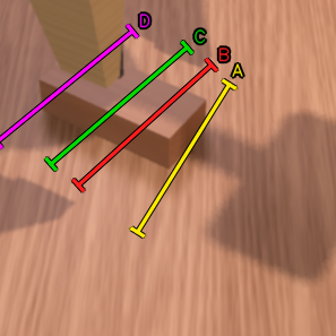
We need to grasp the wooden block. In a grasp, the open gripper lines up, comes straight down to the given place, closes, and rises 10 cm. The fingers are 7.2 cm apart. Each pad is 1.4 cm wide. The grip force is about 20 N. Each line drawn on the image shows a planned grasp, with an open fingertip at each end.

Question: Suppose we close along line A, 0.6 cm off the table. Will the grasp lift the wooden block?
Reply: No
